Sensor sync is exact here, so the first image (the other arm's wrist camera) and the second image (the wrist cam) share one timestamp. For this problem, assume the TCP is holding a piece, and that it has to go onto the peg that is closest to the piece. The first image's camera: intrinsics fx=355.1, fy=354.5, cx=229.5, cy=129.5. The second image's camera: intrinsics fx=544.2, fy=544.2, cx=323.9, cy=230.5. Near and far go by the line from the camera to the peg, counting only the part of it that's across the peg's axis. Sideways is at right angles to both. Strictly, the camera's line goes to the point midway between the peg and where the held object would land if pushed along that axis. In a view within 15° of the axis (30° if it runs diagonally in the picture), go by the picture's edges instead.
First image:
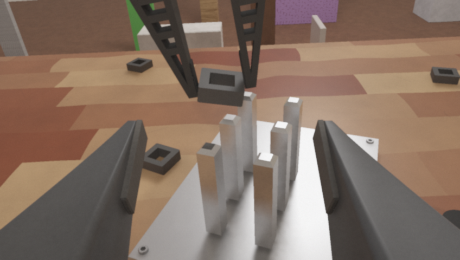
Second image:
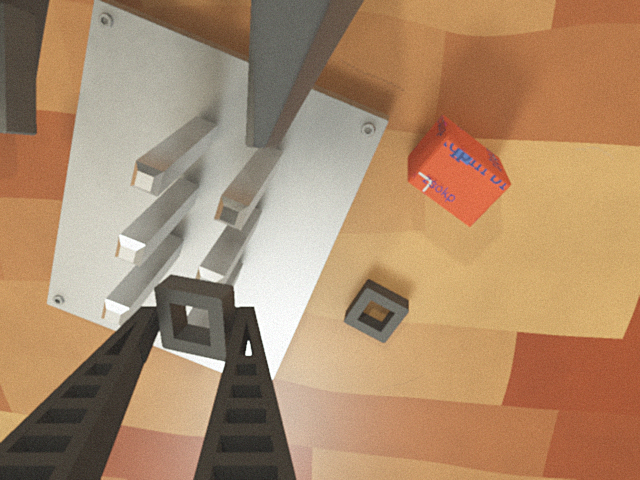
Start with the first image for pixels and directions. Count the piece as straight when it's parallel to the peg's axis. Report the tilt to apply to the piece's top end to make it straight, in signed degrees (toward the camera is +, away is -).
-2.7°

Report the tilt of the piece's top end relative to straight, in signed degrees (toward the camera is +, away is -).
+2.7°

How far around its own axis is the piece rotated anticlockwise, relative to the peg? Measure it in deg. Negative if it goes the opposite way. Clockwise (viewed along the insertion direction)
20.7

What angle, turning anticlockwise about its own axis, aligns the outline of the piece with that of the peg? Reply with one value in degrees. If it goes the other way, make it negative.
-20.7

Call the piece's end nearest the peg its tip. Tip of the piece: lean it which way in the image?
Right

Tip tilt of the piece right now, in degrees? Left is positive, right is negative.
+9.9°

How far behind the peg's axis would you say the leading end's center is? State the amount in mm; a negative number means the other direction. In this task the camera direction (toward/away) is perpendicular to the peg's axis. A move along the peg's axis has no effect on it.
0.3
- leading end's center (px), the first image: (220, 93)
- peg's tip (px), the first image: (229, 117)
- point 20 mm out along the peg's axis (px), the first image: (227, 79)
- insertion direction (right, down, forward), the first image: [0.05, 0.84, 0.54]
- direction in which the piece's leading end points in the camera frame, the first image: [-0.12, 0.81, 0.57]
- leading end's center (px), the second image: (204, 310)
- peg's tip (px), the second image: (206, 285)
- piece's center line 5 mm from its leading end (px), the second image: (195, 319)
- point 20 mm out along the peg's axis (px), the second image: (182, 323)
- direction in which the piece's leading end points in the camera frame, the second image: [0.31, -0.39, 0.87]
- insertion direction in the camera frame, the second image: [0.14, -0.44, 0.89]
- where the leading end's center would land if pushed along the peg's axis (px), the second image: (218, 286)
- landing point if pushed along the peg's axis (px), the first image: (222, 117)
